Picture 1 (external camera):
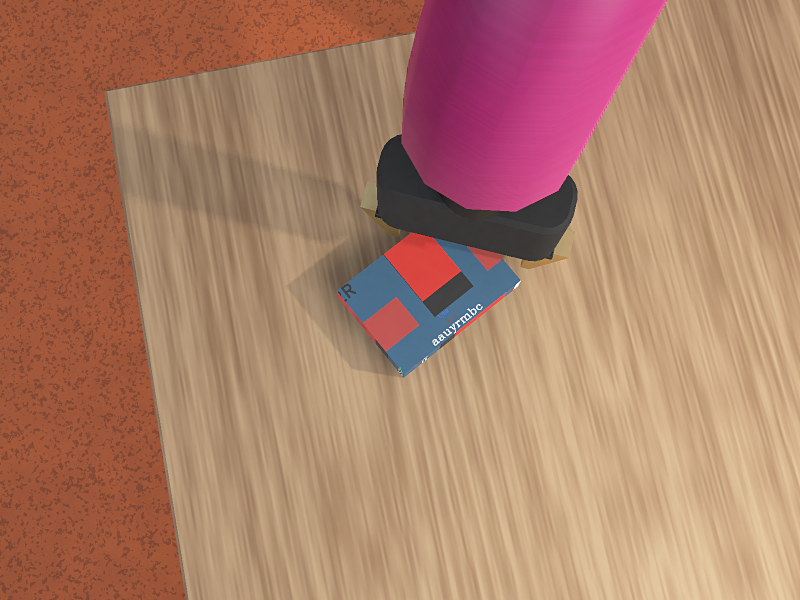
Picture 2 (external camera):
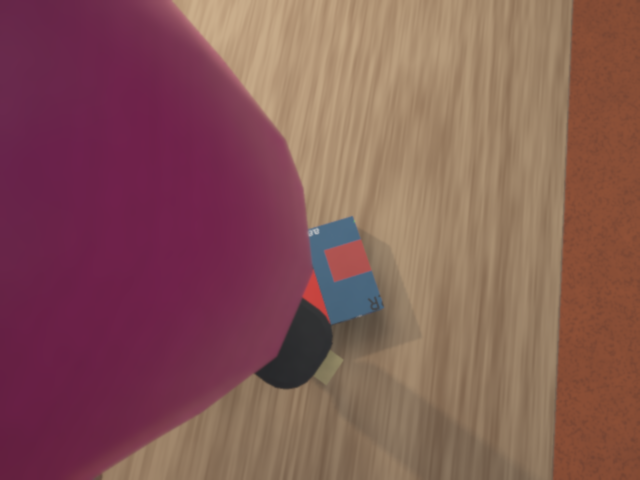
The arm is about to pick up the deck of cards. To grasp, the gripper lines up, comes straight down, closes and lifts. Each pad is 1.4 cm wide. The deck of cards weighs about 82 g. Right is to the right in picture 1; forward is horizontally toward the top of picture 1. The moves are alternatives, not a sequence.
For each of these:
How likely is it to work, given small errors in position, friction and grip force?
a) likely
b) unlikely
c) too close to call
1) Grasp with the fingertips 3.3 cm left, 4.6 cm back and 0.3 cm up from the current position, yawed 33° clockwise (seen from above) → c
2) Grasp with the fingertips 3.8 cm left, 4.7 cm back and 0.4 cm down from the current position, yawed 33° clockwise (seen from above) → a
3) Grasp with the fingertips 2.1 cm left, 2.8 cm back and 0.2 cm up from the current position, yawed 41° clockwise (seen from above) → a
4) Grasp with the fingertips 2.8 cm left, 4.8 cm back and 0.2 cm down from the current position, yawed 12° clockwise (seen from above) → b
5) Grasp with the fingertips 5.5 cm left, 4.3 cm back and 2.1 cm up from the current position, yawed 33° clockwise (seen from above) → b
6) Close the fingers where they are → b
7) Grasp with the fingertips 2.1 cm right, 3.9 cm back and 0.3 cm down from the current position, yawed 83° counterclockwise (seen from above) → b
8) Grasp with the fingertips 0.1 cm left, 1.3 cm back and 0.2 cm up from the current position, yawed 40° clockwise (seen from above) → a
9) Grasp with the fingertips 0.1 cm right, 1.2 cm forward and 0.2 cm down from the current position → b
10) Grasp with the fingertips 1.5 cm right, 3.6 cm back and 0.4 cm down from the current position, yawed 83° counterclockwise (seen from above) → b
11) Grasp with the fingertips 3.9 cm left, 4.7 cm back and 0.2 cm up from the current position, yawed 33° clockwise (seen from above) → a
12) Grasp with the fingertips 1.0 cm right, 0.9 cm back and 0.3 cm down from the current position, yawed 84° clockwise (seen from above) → b
